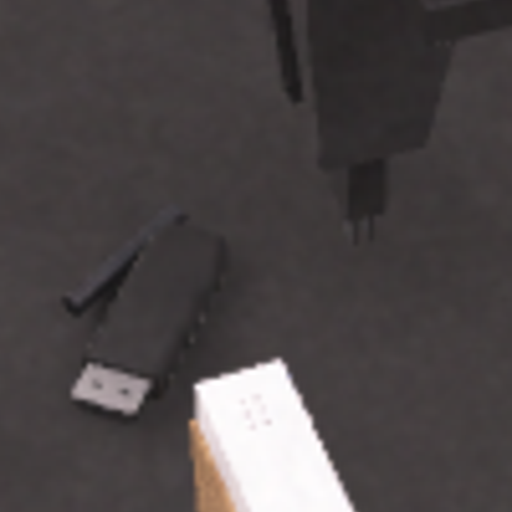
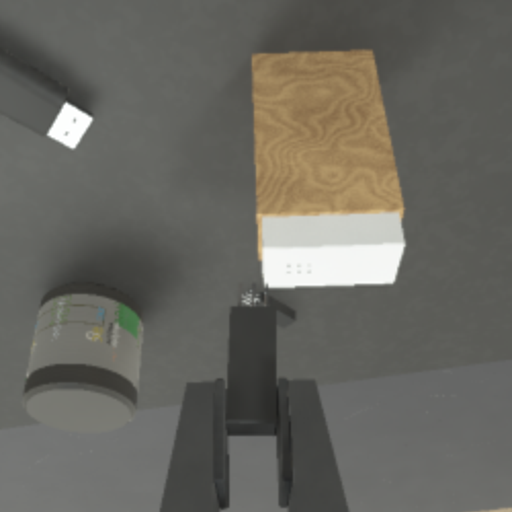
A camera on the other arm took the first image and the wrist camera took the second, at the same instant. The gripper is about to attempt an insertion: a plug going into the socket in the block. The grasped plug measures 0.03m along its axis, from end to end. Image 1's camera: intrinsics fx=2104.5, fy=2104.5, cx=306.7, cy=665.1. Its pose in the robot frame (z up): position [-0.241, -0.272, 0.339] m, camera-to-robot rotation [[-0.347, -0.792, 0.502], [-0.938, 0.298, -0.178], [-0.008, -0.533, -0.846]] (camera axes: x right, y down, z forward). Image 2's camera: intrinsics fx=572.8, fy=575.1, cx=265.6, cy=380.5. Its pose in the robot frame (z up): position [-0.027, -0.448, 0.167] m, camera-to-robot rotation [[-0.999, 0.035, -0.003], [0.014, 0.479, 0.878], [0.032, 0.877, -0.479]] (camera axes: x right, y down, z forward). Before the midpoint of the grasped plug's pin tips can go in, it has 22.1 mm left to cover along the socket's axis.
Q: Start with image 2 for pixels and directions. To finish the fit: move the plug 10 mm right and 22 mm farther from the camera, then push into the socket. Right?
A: Not yet. Tilt the plug's tail end 2.0° right, pivoting on its tip. Then make that move, and slide it straight in.
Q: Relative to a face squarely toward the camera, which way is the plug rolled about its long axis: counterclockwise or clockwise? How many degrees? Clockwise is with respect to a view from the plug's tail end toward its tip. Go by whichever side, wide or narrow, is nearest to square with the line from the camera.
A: Hard to tell from this view: somewhere between 20.0° clockwise and 12.0° counterclockwise. I'd look again from closer, or from another side.
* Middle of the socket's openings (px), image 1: (254, 411)
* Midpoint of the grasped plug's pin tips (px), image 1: (357, 231)
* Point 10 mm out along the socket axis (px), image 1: (252, 371)
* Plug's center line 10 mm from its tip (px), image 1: (357, 183)
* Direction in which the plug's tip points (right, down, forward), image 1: [0.02, 0.56, 0.83]
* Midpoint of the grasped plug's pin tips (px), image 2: (253, 287)
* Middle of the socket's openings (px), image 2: (299, 269)
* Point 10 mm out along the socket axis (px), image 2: (301, 301)
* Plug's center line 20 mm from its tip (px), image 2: (252, 376)
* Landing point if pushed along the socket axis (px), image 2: (251, 205)
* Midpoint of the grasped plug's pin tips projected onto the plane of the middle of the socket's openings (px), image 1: (355, 326)
